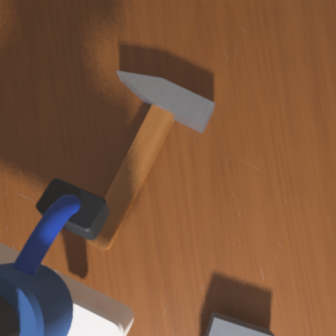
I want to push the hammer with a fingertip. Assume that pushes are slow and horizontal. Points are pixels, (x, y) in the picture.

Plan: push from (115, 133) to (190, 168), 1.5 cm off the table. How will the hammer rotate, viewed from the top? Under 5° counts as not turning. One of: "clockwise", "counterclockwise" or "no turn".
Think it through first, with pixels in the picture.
In the picture, it goes mostly right.
The center of mass is at (168, 108).
The push's line passes below the center of mass.
Pushing right, below the center of mass, turns it counterclockwise.
Answer: counterclockwise
